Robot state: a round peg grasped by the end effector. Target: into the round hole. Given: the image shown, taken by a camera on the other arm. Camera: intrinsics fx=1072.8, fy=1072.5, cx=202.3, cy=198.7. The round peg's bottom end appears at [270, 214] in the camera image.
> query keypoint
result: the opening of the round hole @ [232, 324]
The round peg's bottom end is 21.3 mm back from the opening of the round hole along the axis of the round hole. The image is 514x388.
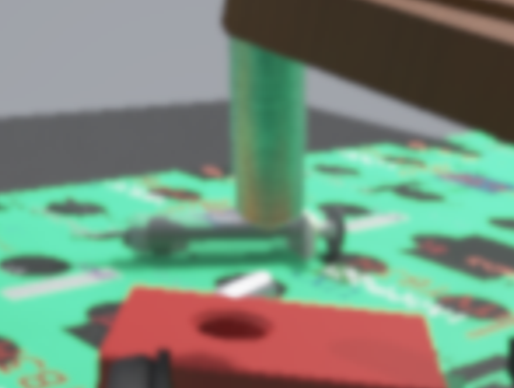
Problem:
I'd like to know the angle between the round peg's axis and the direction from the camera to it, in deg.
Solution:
55.9°

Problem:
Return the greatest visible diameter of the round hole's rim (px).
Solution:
70 px

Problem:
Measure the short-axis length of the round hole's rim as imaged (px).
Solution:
26 px

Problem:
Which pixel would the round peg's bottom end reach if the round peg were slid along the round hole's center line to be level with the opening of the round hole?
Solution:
[259, 326]

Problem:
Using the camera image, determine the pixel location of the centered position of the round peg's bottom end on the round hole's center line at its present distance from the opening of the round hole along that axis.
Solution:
[241, 212]

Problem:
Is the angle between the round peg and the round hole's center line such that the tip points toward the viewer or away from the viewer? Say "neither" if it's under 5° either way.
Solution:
away

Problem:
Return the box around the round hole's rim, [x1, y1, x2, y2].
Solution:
[197, 311, 267, 338]

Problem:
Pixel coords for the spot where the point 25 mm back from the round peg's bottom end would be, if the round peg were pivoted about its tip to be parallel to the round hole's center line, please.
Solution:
[283, 75]

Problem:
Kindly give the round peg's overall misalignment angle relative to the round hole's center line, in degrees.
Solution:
19.4°
